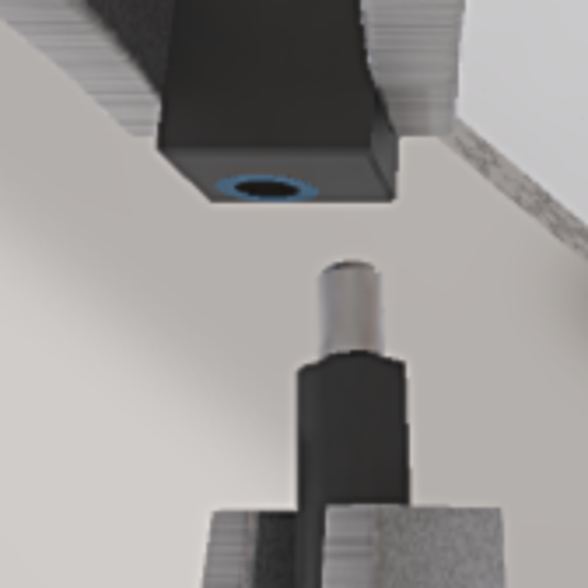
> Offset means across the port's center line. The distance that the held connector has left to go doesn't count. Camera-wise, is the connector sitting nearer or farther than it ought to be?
nearer

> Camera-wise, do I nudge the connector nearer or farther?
farther

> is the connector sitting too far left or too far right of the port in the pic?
too far right

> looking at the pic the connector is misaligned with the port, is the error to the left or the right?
to the right

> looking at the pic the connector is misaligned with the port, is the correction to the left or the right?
to the left

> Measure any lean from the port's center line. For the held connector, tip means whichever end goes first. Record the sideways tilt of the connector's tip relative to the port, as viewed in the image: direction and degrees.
Left, 5°

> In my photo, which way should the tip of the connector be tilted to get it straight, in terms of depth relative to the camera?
Toward the camera
